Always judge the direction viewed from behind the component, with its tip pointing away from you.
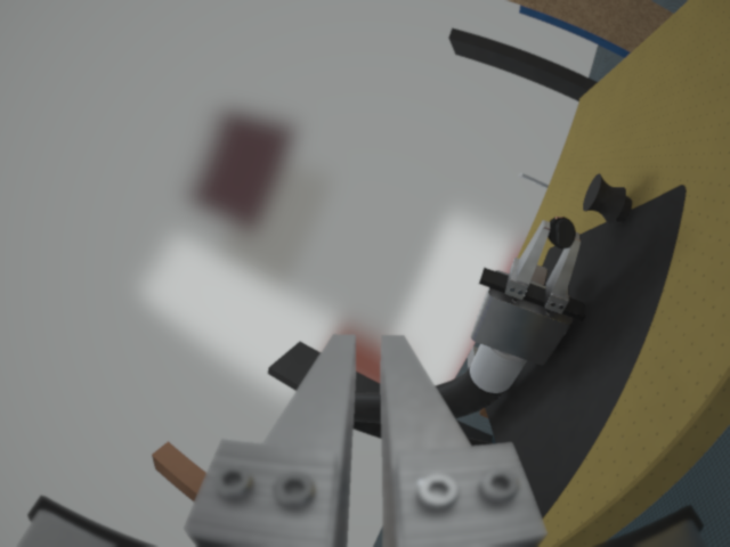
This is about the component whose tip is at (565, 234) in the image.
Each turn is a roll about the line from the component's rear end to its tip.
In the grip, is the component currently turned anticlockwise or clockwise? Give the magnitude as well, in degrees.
20° clockwise

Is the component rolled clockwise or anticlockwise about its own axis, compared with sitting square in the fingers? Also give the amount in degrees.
20° clockwise

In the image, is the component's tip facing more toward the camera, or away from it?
toward
